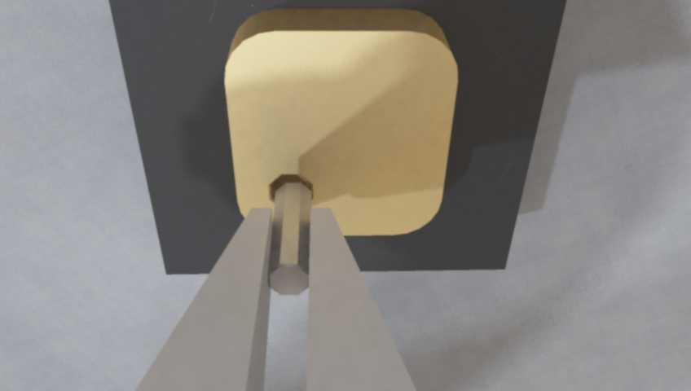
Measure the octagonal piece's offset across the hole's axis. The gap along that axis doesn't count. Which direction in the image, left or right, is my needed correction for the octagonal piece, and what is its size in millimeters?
Left, 0.7 mm

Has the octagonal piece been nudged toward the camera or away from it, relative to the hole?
Away from it

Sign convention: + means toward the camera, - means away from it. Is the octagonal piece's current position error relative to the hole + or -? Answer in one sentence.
The error is -.

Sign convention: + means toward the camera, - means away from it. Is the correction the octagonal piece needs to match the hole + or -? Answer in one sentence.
The correction is +.

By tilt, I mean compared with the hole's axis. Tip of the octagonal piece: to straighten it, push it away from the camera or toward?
Toward

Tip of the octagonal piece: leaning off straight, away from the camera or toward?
Away

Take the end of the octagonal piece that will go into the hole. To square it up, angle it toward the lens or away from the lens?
Toward the lens
